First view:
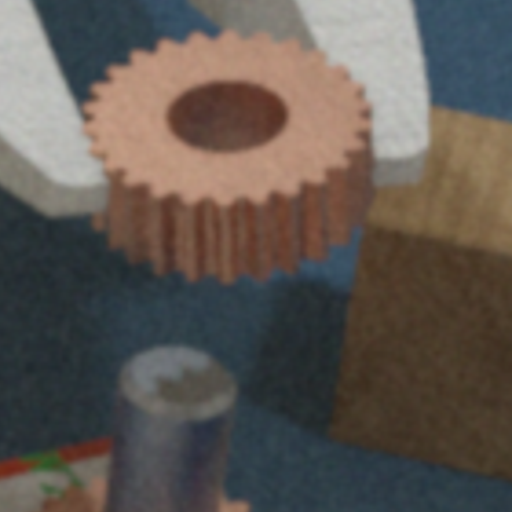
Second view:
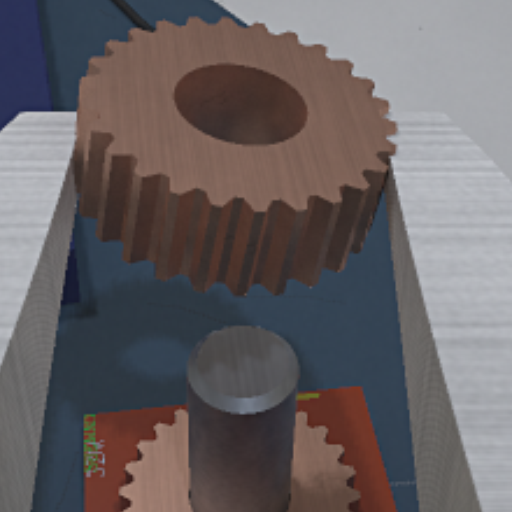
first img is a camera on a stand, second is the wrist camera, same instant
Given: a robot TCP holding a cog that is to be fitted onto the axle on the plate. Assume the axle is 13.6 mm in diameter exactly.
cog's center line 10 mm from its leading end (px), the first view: [227, 122]
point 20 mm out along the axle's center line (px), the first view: [198, 233]
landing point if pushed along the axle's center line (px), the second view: [222, 349]
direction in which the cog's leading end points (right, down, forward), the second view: [-0.17, 0.81, 0.57]
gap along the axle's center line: 26.2 mm
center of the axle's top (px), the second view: [243, 360]
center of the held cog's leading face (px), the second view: [224, 184]
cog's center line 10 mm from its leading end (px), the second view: [239, 110]
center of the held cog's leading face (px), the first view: [229, 194]
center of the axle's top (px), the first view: [179, 375]
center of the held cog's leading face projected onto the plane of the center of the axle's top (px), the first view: [204, 381]
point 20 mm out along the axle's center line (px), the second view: [246, 238]

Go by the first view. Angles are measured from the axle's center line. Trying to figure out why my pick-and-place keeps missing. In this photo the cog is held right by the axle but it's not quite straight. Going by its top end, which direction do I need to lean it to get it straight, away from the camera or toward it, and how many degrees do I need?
Away from the camera, 3.8°

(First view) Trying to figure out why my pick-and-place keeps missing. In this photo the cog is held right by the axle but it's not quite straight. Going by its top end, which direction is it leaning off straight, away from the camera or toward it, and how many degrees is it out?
Toward the camera, 3.8°
